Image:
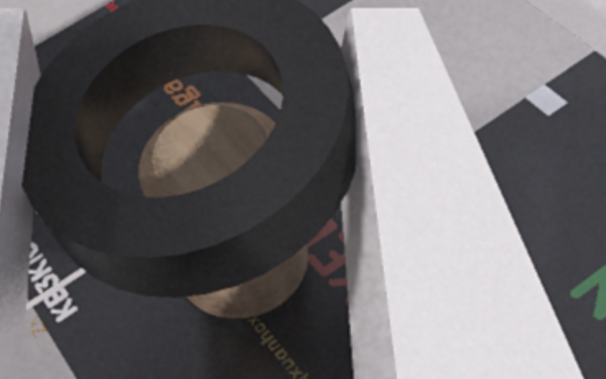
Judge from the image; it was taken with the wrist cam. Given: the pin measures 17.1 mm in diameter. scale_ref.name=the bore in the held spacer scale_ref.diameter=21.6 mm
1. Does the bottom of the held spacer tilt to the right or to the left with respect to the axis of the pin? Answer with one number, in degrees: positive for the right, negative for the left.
5

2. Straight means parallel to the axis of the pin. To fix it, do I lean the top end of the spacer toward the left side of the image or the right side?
Right side

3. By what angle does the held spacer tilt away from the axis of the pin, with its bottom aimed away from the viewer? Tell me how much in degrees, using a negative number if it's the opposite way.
-1

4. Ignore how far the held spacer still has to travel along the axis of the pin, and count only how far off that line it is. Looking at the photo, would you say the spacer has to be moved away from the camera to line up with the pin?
Yes

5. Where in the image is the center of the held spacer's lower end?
(198, 151)

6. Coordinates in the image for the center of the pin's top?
(209, 151)

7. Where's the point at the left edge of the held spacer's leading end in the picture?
(46, 207)

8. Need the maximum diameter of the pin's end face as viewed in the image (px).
117 px

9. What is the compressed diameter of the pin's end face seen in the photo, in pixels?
92 px

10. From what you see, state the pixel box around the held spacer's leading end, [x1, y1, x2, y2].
[45, 28, 361, 298]

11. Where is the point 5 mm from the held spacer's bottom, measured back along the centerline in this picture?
(184, 122)

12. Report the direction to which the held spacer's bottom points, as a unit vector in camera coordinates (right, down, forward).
[0.28, 0.63, 0.72]

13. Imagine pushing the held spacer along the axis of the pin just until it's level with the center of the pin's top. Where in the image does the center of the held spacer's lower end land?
(207, 180)
